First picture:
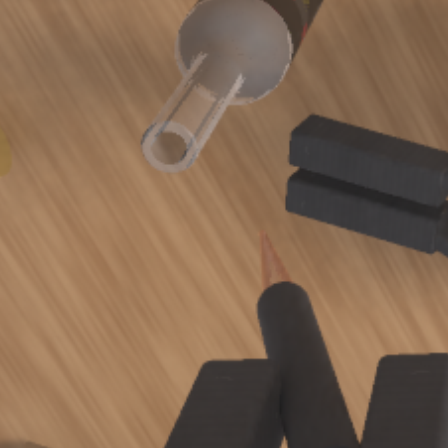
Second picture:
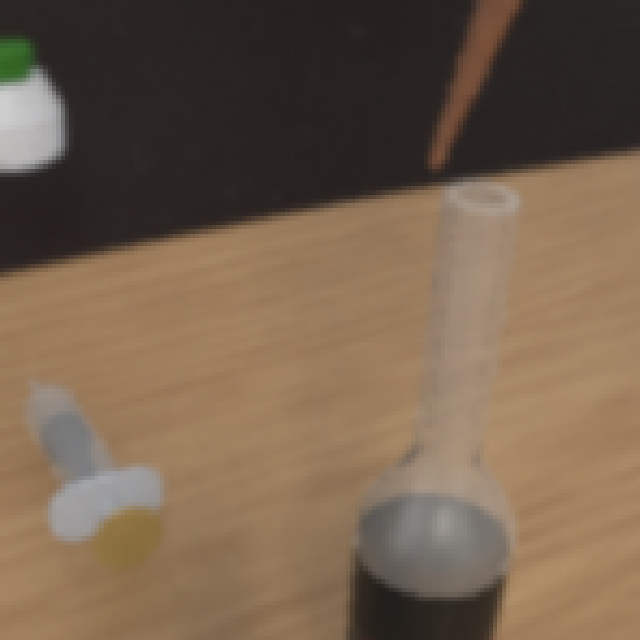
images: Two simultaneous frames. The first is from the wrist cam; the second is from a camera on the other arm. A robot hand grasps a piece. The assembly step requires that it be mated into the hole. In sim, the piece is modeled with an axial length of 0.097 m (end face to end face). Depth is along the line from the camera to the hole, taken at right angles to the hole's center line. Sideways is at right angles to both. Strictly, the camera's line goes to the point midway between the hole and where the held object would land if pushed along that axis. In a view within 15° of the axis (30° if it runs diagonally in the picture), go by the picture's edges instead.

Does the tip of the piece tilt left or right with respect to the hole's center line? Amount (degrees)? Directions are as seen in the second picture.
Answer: left, 13°

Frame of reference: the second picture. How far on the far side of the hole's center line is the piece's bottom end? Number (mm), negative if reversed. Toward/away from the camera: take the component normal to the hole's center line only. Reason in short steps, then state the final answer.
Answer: The second picture: tip at (433, 164), hole at (482, 196)
The first picture: tip at (262, 233), hole at (168, 148)
Let g be the gap along the axis, d the offset away from the second picture's camera, and s the offset to the right in the second picture
s ≈ -6.2 mm
In the second picture it looks 2.6 mm out along the axis: 0.92 g + 0.39 d + 0.01 s = 2.6
In the first picture it looks 21.3 mm across the axis (right is positive): -0.94 d - 0.33 s = 21.3
Solving: g = 11.6 mm, d = -20.5 mm
=> -20.5

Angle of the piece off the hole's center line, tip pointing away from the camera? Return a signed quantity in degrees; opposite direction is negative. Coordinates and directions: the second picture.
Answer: 13
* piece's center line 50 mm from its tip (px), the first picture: (290, 332)
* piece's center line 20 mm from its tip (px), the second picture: (495, 8)
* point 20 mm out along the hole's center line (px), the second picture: (502, 46)
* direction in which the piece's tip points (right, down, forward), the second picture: [-0.28, 0.64, 0.71]
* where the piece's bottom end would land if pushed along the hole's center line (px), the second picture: (422, 260)
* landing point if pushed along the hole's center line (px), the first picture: (274, 205)

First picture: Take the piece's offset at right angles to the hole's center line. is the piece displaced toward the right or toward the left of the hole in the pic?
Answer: toward the right

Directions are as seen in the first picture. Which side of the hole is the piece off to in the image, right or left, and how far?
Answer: Right, 21.3 mm

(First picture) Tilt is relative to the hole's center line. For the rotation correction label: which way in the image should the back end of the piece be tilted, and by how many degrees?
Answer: Left, 9°

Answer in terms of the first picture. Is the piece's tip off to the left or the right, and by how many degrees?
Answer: The left, 9°
